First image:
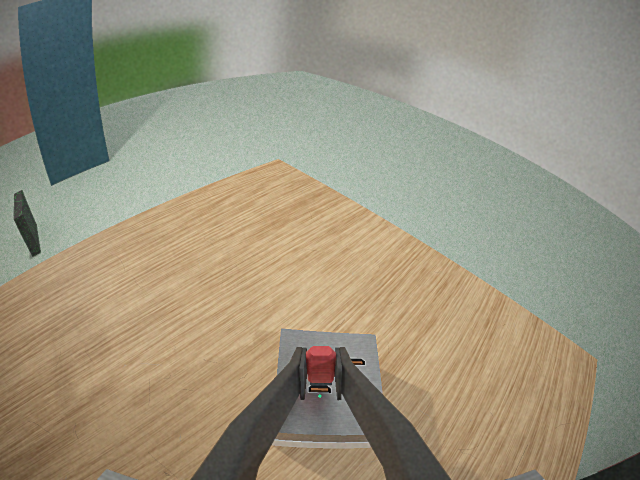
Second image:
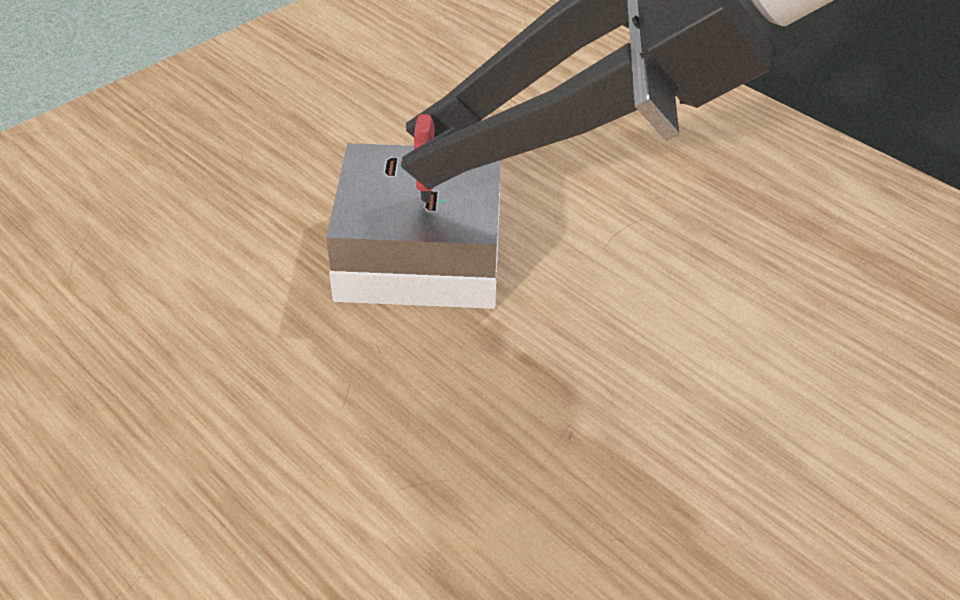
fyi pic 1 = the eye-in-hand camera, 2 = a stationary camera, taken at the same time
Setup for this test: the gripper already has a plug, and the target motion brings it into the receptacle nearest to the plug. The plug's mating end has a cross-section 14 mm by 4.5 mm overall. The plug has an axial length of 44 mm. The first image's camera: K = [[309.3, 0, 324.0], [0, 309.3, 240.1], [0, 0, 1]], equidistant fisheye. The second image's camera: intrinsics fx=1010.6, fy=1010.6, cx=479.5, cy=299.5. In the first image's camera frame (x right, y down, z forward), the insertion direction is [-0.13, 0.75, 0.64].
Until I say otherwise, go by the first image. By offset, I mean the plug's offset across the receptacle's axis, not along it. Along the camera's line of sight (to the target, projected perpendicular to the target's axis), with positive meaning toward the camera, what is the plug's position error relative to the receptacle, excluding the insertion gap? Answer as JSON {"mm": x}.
{"mm": -2}
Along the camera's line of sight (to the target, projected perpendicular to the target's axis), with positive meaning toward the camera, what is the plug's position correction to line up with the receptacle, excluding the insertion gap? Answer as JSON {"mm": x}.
{"mm": 2}
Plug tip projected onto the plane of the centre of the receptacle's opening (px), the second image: (426, 200)
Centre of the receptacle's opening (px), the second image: (431, 201)
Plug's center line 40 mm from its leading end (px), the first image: (320, 354)
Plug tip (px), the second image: (426, 192)
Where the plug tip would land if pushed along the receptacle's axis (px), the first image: (319, 385)
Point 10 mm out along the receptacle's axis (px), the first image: (321, 383)
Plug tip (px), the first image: (320, 382)
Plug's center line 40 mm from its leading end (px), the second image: (424, 130)
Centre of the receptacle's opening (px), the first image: (319, 388)
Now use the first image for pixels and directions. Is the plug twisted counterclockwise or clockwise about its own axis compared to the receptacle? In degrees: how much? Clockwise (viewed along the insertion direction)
0 deg
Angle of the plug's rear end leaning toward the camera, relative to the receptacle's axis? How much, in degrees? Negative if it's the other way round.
2
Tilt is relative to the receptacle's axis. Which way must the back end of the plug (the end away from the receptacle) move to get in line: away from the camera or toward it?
Away from the camera
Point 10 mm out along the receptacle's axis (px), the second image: (430, 185)
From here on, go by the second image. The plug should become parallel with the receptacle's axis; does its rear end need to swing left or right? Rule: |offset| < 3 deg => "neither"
neither
